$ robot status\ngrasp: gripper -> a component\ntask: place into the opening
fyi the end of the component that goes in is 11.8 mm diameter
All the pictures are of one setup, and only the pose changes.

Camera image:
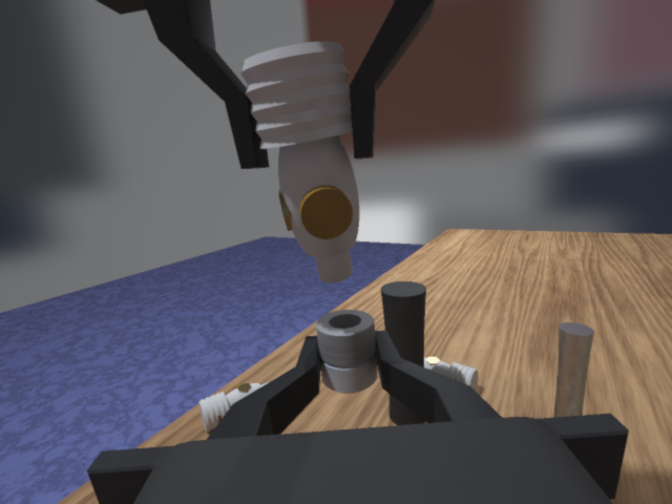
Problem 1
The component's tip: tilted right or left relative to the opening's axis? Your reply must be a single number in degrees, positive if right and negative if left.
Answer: 6
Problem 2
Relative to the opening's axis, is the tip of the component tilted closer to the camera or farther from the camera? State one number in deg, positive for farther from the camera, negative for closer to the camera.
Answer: 9
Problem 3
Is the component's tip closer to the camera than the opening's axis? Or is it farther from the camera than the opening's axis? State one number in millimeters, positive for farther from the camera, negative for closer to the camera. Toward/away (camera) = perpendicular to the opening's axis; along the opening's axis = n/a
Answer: -2.5
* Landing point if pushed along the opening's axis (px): (340, 324)
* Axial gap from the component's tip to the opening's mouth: 18.8 mm

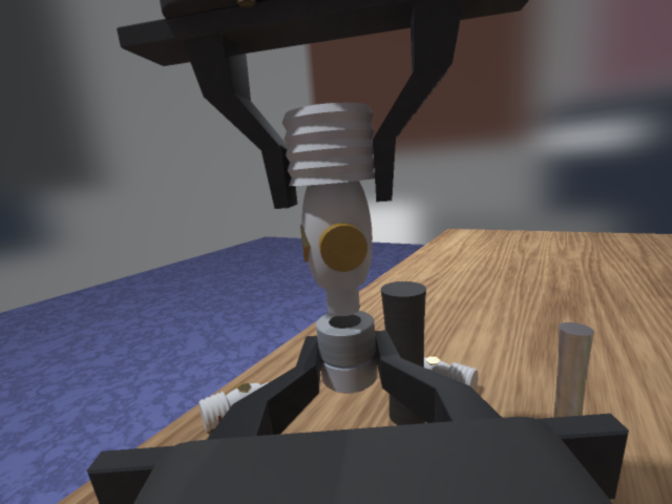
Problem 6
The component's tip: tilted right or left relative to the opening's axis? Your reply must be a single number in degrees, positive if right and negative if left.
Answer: 0
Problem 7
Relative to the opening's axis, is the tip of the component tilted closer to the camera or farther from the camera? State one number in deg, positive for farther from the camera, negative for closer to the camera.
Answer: 0
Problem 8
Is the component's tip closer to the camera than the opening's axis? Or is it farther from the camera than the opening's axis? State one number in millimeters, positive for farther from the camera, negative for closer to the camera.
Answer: 0.0
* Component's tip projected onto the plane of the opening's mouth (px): (344, 320)
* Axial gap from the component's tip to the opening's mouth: 4.5 mm

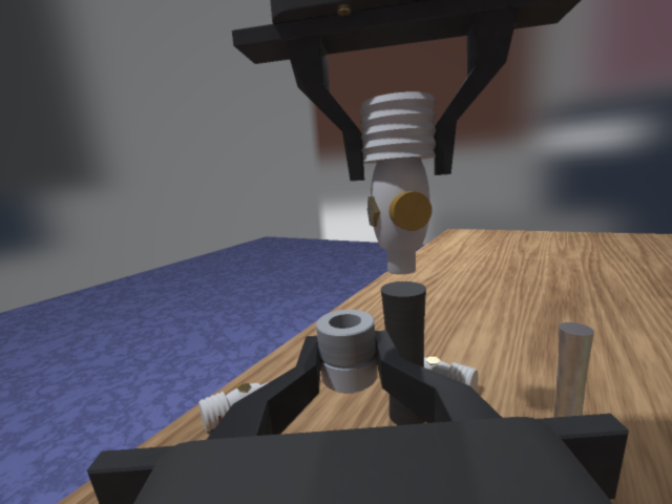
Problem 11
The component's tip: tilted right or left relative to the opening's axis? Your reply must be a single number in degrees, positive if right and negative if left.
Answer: -1
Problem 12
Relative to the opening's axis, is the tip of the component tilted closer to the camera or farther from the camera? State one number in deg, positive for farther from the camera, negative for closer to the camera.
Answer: -2
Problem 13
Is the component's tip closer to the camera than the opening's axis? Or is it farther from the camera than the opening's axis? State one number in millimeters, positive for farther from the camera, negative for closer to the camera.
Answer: 25.3
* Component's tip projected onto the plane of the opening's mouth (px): (402, 293)
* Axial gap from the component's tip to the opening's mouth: 10.0 mm

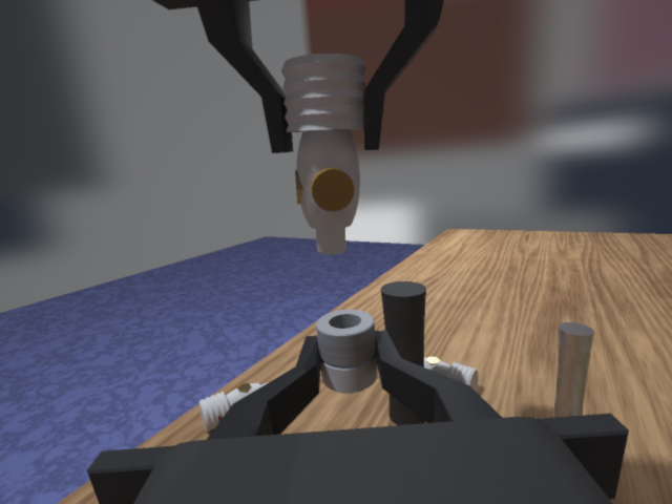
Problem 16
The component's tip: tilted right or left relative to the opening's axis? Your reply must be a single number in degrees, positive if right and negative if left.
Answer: -3
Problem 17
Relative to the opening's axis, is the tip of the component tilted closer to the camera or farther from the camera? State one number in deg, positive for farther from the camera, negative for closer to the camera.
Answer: 5
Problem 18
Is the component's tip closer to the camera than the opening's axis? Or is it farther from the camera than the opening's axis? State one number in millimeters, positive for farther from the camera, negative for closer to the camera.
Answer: 19.1
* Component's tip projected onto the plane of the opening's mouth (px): (336, 302)
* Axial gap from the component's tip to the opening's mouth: 22.6 mm

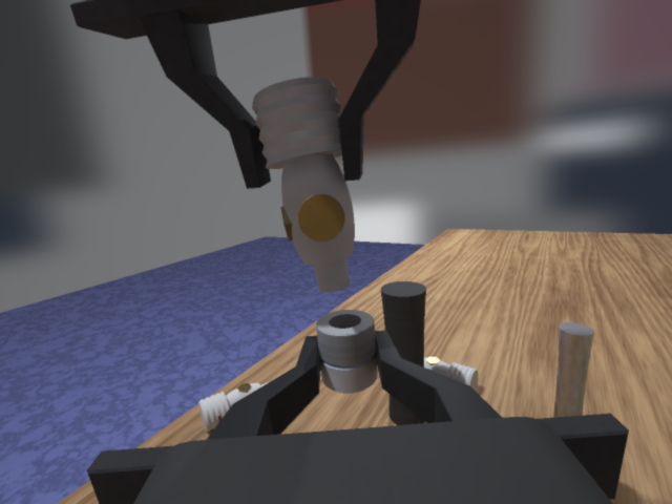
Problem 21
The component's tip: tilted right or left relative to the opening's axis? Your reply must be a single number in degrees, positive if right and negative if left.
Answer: 7
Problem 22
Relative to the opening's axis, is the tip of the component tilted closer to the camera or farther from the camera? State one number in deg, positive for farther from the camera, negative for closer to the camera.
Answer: -4
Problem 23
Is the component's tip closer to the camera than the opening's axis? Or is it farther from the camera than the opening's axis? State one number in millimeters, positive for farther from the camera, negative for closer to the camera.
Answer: 1.8
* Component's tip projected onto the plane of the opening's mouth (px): (337, 319)
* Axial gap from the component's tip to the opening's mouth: 12.7 mm

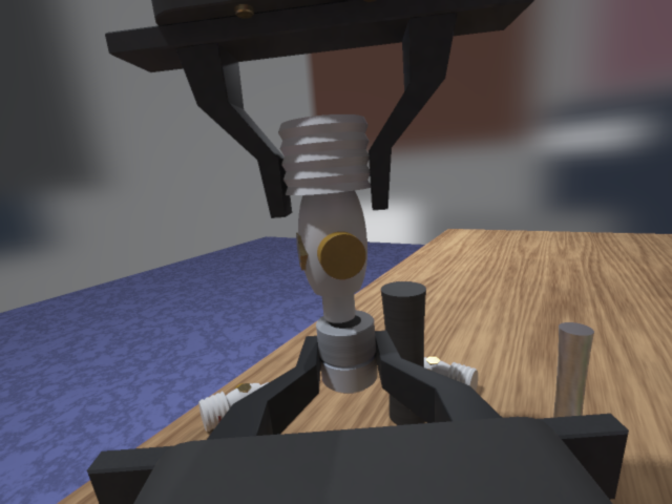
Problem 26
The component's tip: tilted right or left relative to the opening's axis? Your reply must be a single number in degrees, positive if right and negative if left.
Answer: 0
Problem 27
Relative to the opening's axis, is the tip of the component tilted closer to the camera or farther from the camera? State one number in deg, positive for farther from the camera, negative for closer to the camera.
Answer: 0
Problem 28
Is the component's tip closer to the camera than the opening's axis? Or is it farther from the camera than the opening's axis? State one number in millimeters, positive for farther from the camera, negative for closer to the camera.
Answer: 0.9
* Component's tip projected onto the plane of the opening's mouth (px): (340, 320)
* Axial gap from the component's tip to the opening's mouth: 1.7 mm

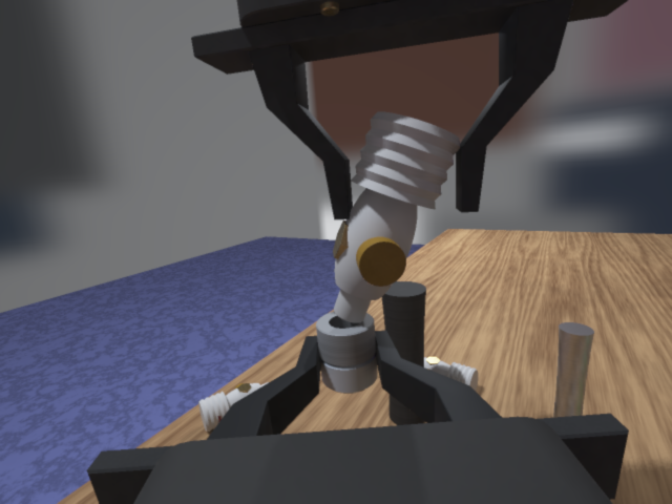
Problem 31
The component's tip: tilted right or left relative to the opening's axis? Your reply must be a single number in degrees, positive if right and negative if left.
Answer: -23
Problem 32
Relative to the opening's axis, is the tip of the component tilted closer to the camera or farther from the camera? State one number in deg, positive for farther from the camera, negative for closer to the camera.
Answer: 3
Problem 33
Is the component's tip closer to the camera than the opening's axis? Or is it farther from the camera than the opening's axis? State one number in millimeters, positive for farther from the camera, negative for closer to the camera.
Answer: -0.2
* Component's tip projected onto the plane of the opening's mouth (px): (349, 320)
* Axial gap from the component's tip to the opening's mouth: 2.5 mm

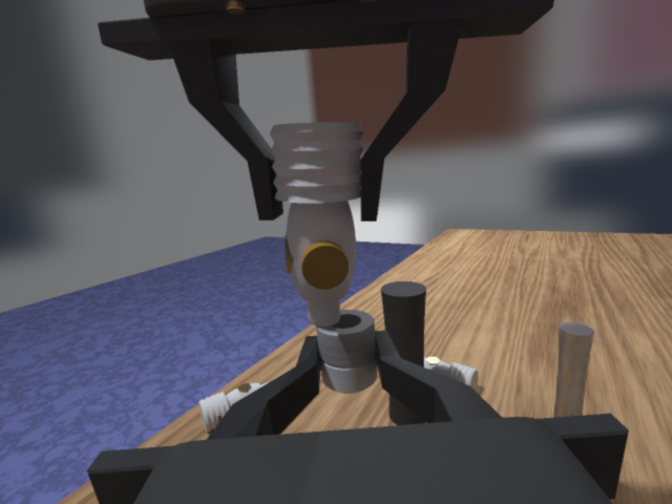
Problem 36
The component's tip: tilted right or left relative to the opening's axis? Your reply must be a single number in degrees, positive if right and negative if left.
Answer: -3
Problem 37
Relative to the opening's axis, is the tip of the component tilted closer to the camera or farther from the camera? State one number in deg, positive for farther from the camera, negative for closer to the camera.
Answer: 5
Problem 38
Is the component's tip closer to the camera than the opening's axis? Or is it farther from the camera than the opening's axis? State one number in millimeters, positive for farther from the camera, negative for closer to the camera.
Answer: 1.9
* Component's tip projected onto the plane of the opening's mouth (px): (324, 320)
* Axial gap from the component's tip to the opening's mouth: 0.7 mm
